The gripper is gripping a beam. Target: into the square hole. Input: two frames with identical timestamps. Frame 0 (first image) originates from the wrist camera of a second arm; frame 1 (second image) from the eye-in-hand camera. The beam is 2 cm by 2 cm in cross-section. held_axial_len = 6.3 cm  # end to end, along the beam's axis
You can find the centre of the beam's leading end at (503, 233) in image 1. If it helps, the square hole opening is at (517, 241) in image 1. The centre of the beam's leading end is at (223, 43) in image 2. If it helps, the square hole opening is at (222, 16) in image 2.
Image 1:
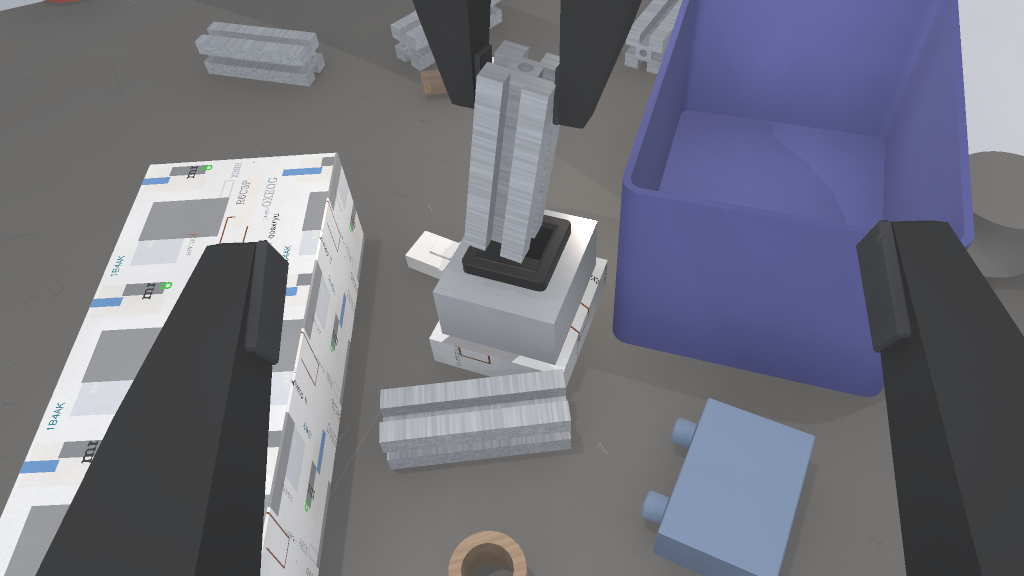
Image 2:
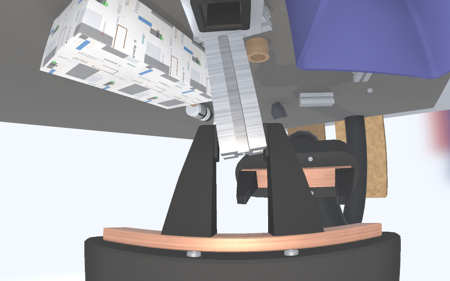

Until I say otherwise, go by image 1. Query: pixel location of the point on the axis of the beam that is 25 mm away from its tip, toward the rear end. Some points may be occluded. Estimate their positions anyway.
(511, 175)
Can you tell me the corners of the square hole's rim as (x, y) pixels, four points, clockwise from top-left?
(500, 215), (553, 227), (534, 268), (479, 255)
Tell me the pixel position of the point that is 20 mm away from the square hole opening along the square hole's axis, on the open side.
(513, 199)
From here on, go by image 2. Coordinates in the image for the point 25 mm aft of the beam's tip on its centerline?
(230, 81)
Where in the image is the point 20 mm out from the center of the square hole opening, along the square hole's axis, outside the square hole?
(223, 45)
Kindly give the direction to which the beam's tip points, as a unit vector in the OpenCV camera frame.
[-0.15, -0.96, 0.22]
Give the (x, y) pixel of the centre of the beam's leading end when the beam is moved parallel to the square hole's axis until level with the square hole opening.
(223, 25)
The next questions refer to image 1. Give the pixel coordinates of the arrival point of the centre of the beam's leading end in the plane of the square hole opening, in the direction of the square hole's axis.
(506, 259)
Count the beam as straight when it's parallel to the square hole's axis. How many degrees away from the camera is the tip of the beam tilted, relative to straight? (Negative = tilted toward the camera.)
-2°
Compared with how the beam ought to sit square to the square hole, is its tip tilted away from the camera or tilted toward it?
Toward it
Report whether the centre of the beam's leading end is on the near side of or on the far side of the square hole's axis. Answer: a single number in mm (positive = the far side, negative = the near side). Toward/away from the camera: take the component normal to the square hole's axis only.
-8.2
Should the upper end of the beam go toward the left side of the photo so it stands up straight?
Yes
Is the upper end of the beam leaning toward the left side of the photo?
No
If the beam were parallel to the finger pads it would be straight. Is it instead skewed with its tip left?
yes
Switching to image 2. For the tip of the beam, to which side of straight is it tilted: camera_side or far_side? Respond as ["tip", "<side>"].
["tip", "far_side"]
